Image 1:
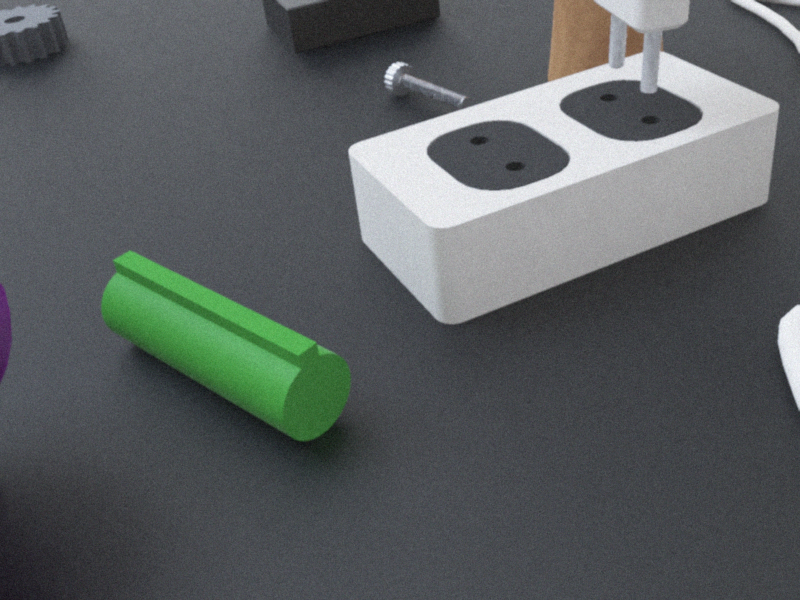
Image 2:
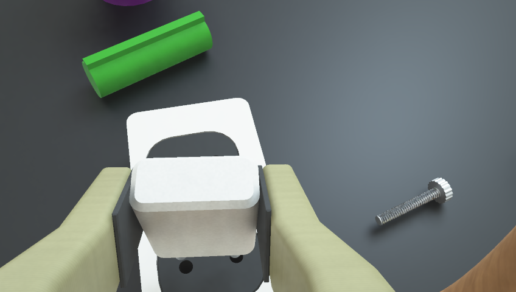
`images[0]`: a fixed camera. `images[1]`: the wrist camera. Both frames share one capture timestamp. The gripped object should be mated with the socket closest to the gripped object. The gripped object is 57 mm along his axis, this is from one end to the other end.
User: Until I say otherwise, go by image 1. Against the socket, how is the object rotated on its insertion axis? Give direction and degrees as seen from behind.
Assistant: Clockwise 10°
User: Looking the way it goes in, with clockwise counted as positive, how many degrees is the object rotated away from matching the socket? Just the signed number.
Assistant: +10
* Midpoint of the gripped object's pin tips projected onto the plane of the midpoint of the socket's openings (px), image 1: (631, 109)
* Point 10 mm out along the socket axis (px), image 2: (210, 252)
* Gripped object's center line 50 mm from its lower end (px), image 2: (197, 192)
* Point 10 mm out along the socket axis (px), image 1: (630, 75)
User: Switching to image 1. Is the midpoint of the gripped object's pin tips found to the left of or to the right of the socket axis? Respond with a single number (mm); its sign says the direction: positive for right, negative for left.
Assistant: +1
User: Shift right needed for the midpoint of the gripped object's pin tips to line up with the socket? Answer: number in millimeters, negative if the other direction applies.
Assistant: -1
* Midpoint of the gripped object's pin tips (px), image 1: (632, 78)
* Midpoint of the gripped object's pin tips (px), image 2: (208, 253)
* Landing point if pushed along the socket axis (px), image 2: (209, 262)
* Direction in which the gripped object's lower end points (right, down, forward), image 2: [-0.04, 0.52, 0.85]
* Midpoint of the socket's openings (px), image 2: (211, 261)
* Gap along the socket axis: 9 mm
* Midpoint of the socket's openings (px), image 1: (629, 108)
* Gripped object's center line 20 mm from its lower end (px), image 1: (636, 7)
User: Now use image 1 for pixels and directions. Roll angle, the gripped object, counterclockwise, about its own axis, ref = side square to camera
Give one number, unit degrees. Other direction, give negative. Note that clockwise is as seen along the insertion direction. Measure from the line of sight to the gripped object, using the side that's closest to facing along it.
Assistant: +28
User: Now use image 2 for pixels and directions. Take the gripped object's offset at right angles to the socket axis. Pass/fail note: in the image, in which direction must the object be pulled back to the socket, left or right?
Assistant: Right
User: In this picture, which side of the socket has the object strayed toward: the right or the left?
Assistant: It has strayed toward the left.
